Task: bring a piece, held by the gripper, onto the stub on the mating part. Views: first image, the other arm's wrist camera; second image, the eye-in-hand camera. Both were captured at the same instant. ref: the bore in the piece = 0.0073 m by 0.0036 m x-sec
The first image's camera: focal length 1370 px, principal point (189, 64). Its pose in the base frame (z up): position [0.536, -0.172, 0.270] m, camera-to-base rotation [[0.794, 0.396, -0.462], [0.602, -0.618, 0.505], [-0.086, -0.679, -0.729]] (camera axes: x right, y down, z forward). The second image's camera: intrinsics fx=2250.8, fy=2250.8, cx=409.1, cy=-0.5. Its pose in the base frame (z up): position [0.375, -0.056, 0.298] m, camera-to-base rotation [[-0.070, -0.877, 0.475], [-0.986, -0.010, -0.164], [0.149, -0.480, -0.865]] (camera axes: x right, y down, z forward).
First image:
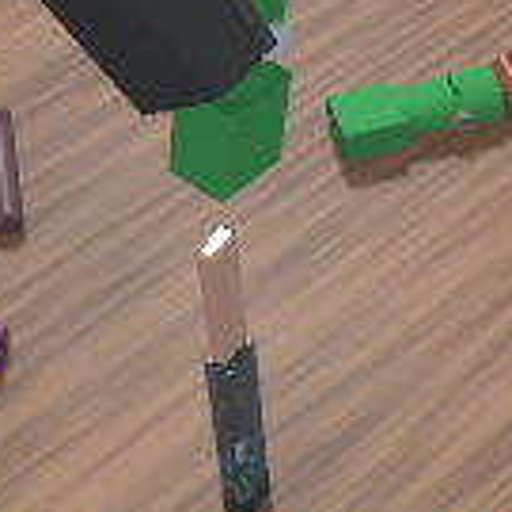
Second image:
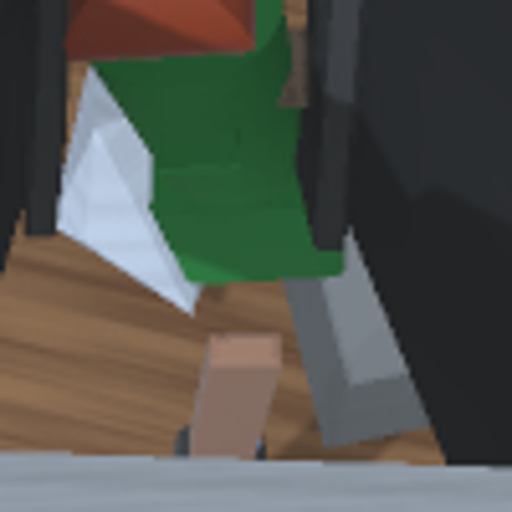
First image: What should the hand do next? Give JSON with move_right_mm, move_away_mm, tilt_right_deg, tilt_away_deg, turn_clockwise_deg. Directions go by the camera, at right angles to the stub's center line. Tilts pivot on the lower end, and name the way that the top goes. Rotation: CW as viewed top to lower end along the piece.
{"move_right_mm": -2.6, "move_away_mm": 2.3, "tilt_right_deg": -10, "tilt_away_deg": -11, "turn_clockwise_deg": -3}
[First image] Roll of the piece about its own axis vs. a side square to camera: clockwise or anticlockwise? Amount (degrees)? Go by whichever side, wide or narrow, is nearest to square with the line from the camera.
clockwise, 35°
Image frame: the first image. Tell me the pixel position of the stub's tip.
(216, 241)
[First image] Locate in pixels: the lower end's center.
(224, 165)
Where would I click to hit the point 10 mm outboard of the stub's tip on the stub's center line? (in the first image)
(211, 202)
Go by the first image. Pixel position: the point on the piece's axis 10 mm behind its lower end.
(230, 111)
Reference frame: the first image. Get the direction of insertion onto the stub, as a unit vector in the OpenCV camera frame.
[0.09, 0.68, 0.73]
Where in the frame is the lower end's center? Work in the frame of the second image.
(266, 226)
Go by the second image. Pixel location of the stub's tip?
(246, 347)
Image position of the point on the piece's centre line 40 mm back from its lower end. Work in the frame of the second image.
(180, 20)
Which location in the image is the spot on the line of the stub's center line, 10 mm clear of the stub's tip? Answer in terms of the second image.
(255, 309)
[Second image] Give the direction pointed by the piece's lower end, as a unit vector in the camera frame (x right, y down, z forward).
[0.10, 0.47, 0.88]
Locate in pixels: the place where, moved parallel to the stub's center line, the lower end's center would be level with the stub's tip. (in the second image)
(245, 313)
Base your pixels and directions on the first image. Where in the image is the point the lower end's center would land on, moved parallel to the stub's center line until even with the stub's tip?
(233, 251)
